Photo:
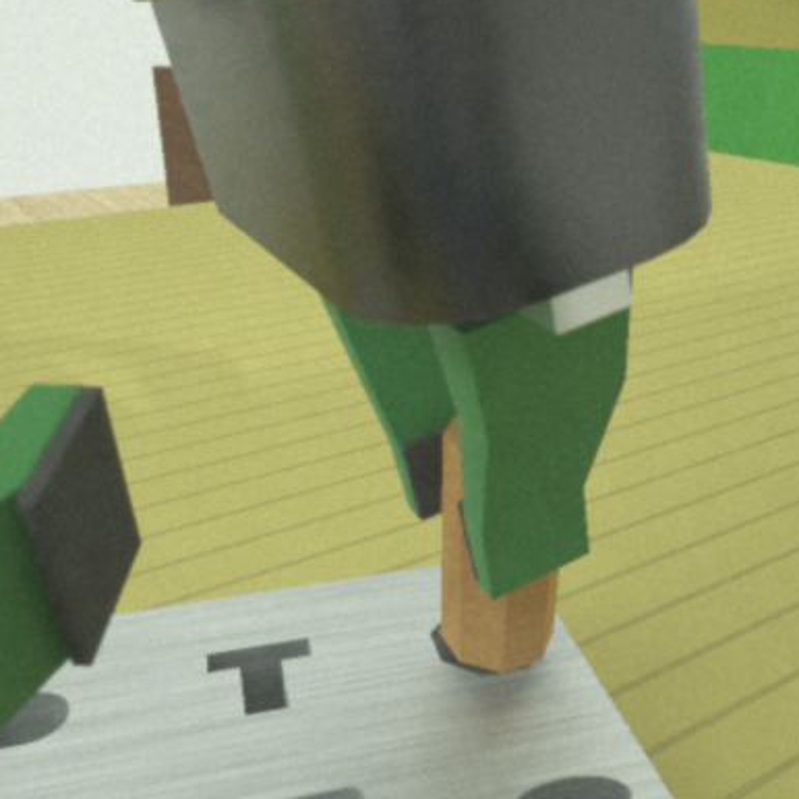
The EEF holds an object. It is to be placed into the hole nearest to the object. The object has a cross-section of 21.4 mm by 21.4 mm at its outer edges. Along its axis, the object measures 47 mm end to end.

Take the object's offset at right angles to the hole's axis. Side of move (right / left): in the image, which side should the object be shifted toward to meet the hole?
Left

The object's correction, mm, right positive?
-1.8 mm

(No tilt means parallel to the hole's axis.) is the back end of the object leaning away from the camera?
no

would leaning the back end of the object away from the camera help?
yes

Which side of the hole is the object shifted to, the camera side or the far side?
The camera side, 5.6 mm.
